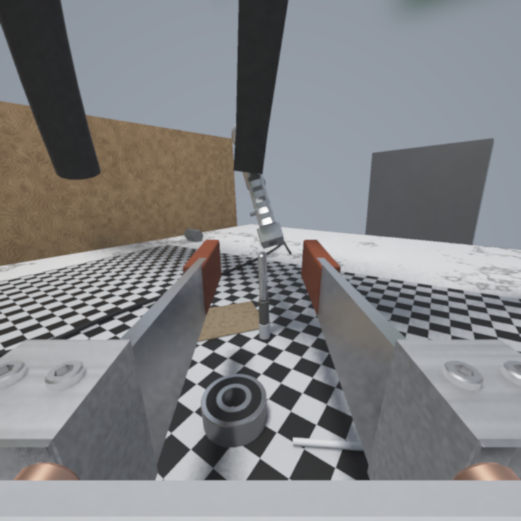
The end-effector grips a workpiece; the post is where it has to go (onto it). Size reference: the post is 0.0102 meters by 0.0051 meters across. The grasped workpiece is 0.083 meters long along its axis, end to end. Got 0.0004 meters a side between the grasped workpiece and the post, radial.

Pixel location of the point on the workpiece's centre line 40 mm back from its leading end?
(256, 185)
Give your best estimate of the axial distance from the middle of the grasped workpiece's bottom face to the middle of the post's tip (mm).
6.2 mm
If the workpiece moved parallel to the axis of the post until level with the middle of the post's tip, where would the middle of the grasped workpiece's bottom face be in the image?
(273, 252)
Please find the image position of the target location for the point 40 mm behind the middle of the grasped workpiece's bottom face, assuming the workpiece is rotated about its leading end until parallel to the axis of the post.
(271, 175)
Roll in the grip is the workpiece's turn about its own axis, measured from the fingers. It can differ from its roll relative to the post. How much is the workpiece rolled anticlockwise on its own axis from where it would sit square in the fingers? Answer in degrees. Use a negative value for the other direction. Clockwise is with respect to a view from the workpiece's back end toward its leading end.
+7
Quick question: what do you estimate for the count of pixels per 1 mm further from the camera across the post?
0.4
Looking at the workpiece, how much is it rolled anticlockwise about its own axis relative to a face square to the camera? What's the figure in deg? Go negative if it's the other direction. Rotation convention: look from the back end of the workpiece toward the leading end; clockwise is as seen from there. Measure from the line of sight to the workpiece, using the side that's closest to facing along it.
0
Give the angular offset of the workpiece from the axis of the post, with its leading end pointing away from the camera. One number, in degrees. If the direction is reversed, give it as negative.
-25
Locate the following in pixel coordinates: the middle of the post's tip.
(262, 253)
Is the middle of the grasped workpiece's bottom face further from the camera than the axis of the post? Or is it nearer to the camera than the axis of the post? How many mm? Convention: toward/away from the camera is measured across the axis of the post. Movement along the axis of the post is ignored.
Unclear from this view: probably between 1.0 mm nearer and 10.0 mm further. A closer look or another angle would help.
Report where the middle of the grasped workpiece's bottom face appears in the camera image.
(272, 243)
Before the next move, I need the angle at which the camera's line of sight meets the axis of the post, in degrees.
76 degrees
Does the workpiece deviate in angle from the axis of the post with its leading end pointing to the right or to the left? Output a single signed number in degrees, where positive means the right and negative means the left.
+14
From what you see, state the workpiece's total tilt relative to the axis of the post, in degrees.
29 degrees
